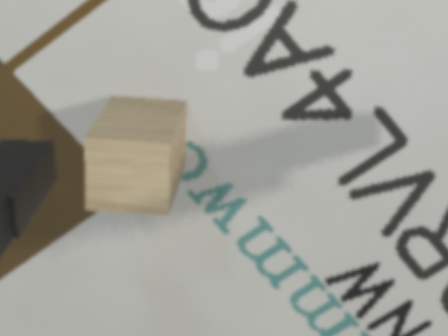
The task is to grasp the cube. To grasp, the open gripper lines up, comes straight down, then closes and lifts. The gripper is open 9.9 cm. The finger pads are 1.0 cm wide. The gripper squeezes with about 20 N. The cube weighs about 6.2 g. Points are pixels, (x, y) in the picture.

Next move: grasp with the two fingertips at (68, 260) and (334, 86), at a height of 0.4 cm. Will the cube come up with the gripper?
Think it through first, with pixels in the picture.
Way in: clear.
The fingers overlap it by 1.8 cm from their tips.
They only catch its edge, so the first finger pushes it aside.
Answer: No.
